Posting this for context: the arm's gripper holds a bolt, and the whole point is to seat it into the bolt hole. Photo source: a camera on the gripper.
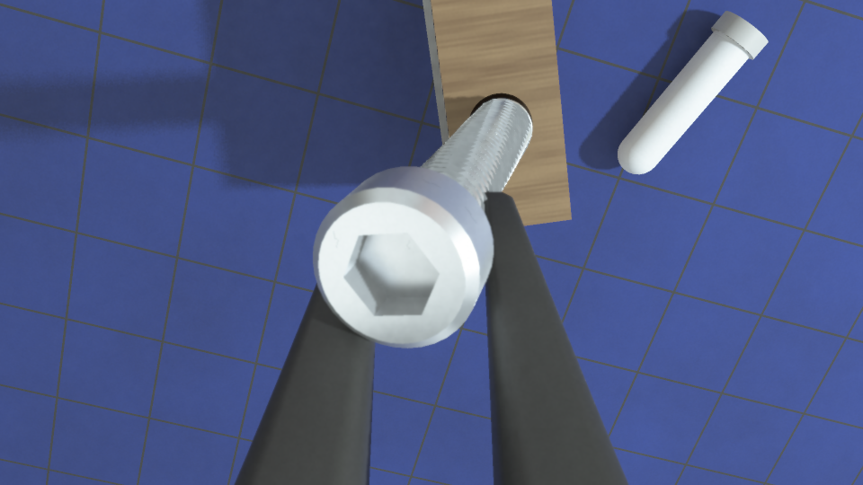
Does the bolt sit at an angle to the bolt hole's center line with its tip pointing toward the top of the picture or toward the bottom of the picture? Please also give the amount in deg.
5° up
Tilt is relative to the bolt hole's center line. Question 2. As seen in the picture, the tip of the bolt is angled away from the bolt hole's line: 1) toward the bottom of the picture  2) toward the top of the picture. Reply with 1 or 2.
2
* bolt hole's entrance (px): [500, 125]
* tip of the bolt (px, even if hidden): [502, 128]
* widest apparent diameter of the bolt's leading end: 56 px
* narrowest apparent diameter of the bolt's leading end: 55 px
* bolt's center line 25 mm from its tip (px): [484, 152]
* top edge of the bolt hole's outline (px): [501, 93]
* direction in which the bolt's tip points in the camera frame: [0.25, -0.36, 0.90]
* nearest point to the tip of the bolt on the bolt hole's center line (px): [501, 127]
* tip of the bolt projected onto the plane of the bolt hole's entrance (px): [501, 126]
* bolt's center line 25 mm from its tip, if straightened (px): [513, 142]
